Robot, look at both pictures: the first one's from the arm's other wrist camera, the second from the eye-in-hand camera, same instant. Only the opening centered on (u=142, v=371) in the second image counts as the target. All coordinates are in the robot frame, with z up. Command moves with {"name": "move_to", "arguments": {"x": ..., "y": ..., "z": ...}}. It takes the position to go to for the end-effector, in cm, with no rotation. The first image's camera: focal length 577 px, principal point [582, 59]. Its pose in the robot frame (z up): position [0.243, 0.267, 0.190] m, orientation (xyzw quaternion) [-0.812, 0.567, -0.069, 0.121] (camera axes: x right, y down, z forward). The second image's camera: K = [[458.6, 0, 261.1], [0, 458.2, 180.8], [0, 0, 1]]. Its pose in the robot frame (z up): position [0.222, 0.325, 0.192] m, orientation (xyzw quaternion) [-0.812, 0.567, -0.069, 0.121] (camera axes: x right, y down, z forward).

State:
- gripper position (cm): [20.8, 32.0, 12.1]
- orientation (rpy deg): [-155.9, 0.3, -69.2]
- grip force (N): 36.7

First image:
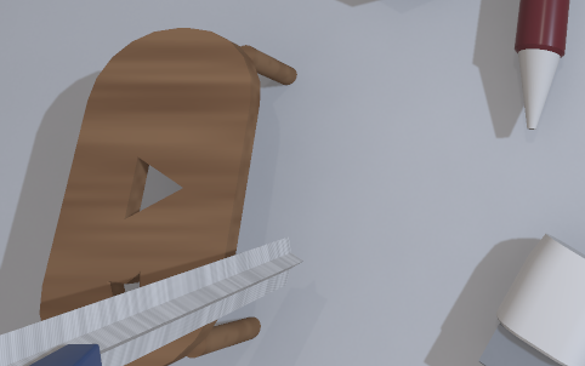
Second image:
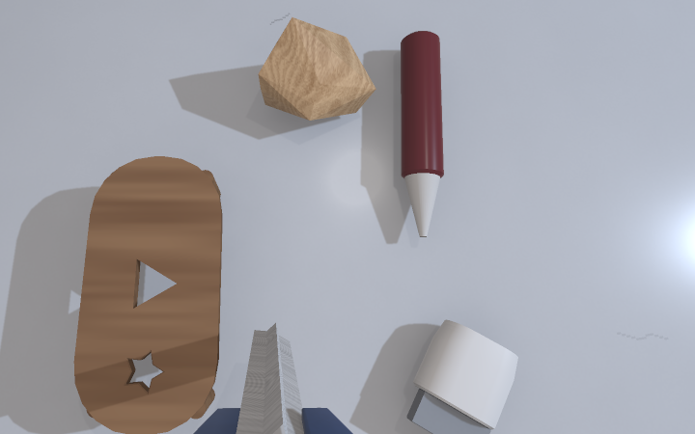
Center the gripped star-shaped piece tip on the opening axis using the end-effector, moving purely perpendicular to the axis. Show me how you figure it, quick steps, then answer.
Now at [20.8, 32.0, 12.1]
Move by [-1.8, 2.8, 0.0]
x: 20.8 - 1.8 = 19.0
y: 32.0 + 2.8 = 34.8
z: 12.1 + 0.0 = 12.1
=> {"name": "move_to", "arguments": {"x": 19.0, "y": 34.8, "z": 12.1}}
